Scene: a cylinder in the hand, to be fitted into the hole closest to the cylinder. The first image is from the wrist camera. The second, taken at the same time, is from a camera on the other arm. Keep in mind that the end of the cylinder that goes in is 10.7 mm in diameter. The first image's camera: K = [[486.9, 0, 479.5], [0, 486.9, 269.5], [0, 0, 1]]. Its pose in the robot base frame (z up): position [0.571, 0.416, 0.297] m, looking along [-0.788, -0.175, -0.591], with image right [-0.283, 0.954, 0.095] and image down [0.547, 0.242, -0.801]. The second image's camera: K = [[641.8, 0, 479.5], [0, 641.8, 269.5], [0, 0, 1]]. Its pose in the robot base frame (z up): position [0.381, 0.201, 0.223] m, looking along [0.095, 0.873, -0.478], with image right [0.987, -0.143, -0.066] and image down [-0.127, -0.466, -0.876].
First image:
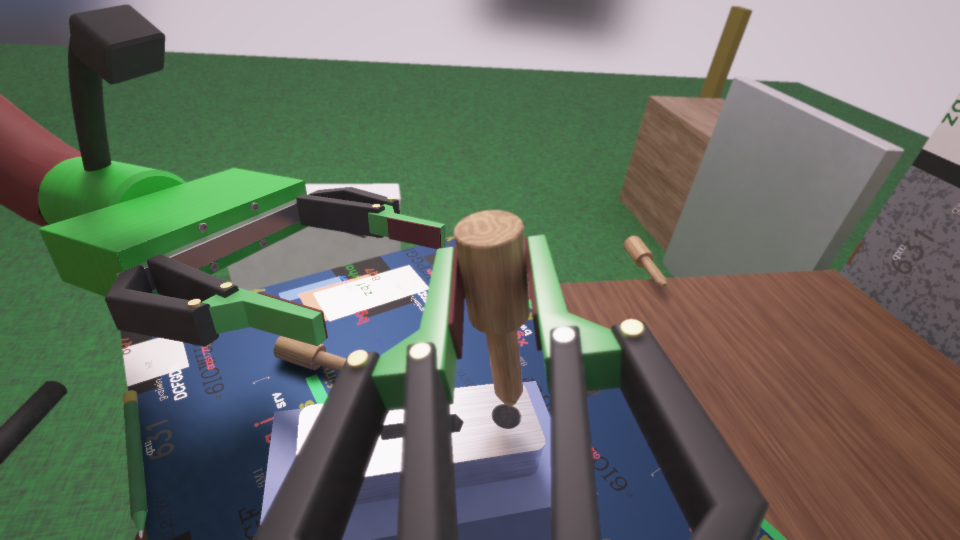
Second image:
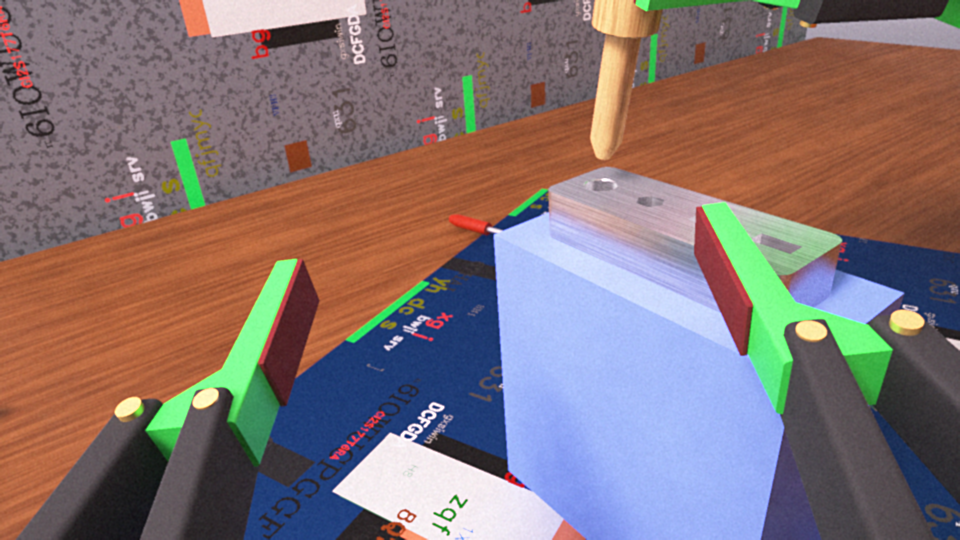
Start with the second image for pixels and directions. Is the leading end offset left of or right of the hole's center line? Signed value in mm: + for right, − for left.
0.7

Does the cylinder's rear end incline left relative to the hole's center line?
no

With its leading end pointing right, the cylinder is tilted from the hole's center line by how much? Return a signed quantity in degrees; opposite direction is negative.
-7.0

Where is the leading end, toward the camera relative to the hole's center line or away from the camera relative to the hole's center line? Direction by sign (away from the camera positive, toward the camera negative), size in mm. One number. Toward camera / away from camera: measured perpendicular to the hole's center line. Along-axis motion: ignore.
0.5

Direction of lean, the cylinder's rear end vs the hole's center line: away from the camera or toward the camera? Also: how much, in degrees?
toward, 10.0°

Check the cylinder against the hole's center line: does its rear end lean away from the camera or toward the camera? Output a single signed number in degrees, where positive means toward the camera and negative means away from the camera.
10.0
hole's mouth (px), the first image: [506, 416]
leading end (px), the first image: [510, 400]
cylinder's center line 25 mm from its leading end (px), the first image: [504, 354]
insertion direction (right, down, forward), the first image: [-0.10, 0.80, 0.59]
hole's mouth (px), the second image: [600, 184]
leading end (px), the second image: [603, 155]
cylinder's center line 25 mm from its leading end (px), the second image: [614, 87]
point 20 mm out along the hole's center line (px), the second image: [601, 129]
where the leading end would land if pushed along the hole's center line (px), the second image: [602, 184]
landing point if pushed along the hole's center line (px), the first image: [506, 417]
